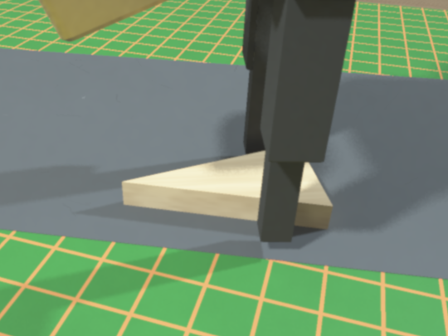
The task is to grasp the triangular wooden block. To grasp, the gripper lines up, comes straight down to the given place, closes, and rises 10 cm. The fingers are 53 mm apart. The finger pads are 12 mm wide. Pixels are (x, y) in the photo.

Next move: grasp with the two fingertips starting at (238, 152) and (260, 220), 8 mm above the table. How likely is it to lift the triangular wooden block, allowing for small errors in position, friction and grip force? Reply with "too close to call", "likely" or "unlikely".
likely
